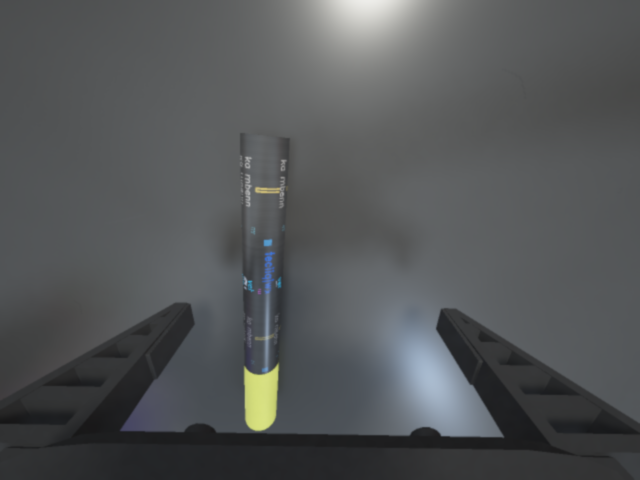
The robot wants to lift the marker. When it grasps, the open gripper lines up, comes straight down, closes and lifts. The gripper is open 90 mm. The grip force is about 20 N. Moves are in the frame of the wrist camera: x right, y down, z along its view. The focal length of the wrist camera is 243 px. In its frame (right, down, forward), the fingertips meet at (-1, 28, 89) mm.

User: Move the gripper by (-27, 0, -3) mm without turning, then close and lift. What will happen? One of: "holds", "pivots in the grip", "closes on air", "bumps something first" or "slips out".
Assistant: closes on air
